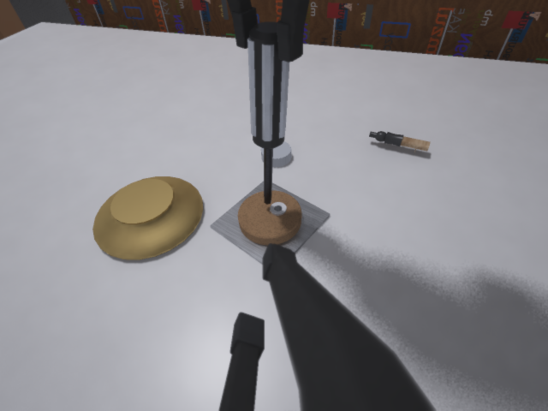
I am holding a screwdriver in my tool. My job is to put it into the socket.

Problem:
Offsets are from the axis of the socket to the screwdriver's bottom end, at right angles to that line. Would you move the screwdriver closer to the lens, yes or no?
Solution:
Yes

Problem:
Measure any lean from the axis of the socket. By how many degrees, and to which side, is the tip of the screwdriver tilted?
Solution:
4° to the left

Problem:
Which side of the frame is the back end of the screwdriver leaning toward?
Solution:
Right

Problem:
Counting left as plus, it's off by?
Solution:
9.1 mm
